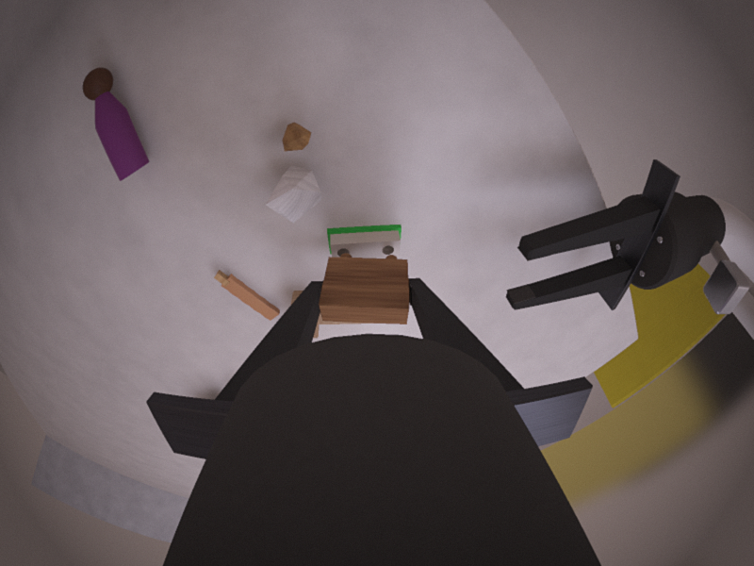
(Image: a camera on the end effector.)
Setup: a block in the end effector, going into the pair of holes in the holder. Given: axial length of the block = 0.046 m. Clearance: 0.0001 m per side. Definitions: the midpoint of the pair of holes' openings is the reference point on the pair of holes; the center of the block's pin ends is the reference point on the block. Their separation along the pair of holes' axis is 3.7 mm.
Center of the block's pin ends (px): (368, 257)

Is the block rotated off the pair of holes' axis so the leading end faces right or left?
Right
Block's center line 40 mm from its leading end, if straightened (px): (374, 306)
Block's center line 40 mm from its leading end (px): (364, 306)

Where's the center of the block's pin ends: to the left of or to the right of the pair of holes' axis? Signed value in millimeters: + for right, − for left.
+1.7

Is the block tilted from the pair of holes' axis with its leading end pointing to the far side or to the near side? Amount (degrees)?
Far side, 1°
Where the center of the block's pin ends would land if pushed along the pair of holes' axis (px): (368, 253)
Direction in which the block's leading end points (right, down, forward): [0.04, -0.75, 0.66]
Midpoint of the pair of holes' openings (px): (365, 251)

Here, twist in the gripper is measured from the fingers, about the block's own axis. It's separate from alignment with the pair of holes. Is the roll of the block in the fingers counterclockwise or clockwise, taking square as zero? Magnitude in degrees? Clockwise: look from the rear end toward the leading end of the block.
0°
